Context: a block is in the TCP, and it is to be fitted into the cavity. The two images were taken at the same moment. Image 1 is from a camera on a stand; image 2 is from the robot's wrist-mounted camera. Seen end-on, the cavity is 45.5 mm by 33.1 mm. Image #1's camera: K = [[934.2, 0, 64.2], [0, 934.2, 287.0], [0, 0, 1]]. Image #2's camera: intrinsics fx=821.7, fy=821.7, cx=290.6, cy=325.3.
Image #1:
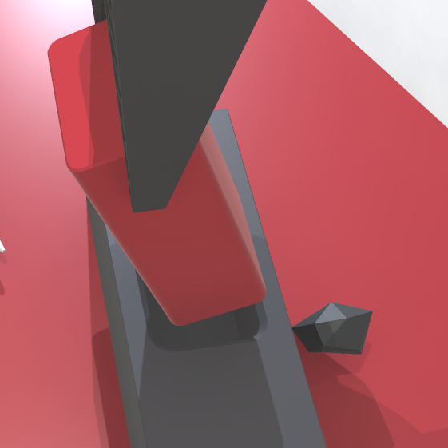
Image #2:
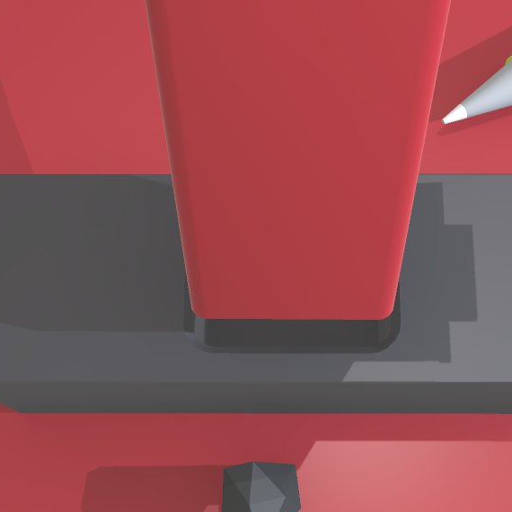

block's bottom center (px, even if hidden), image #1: (205, 256)
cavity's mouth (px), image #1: (196, 277)
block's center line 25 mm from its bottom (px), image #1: (183, 214)
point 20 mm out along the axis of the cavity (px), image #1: (202, 242)
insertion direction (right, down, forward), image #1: [0.03, 0.51, 0.86]
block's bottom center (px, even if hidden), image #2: (292, 264)
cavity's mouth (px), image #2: (292, 275)
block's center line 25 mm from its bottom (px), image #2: (293, 182)
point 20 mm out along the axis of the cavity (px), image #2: (291, 244)
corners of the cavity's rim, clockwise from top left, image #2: (196, 208), (388, 208), (392, 344), (191, 344)
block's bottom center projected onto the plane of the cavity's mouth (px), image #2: (292, 281)
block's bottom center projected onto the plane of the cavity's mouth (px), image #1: (201, 276)

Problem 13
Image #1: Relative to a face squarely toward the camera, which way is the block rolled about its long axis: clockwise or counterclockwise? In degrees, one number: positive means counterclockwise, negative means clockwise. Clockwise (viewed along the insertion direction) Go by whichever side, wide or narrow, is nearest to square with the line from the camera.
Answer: -11

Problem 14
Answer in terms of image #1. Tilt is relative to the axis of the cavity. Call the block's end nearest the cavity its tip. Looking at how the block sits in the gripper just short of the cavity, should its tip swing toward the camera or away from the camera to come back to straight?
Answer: Its tip should swing 7° toward the camera.

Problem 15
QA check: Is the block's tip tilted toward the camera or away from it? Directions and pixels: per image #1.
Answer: The tip is tilted 7° away from the camera.

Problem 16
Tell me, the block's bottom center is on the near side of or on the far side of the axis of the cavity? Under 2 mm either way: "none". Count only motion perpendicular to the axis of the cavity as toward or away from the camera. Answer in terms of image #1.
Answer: none

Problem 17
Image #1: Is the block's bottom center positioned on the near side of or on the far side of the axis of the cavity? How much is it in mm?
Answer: 1 mm to the far side

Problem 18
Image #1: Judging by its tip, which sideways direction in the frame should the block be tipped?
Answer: Left

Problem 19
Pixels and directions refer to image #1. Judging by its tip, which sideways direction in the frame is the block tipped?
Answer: Right

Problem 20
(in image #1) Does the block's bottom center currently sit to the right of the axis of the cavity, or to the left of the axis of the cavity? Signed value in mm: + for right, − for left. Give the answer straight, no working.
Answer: 2

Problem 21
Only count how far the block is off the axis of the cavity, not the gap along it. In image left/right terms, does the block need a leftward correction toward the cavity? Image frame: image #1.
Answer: Yes
